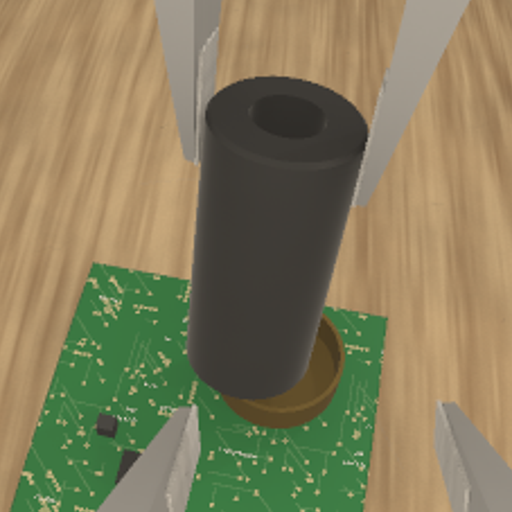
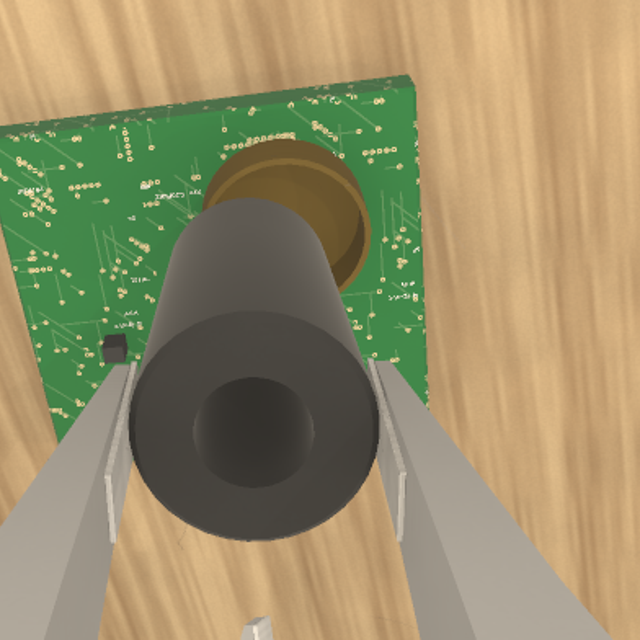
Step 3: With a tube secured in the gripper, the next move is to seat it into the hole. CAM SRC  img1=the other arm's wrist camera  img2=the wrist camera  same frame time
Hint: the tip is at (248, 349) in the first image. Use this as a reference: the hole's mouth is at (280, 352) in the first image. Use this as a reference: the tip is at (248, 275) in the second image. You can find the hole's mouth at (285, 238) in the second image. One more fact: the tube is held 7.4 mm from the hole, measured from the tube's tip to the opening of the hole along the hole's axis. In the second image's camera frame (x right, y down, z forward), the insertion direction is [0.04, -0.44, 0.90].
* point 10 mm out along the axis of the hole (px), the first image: (282, 336)
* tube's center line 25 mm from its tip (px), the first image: (258, 291)
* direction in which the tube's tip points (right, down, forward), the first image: [-0.13, 0.66, 0.74]
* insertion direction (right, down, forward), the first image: [-0.07, 0.51, 0.86]
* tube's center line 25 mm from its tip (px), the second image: (249, 309)
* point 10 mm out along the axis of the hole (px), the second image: (286, 257)
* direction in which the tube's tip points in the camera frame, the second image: [0.04, -0.25, 0.97]
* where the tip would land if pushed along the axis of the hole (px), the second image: (247, 261)
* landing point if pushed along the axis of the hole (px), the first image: (247, 360)
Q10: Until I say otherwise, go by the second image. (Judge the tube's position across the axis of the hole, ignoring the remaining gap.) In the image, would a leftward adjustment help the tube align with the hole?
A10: No
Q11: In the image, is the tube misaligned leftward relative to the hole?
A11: Yes
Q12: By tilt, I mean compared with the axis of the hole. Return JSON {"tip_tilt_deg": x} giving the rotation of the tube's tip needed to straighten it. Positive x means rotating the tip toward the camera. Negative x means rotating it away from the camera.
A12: {"tip_tilt_deg": 12}
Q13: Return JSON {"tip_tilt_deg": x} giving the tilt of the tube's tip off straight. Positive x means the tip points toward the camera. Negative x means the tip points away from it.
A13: {"tip_tilt_deg": -12}
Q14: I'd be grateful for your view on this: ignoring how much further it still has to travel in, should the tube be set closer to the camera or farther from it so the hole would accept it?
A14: closer
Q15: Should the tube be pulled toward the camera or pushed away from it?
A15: pulled
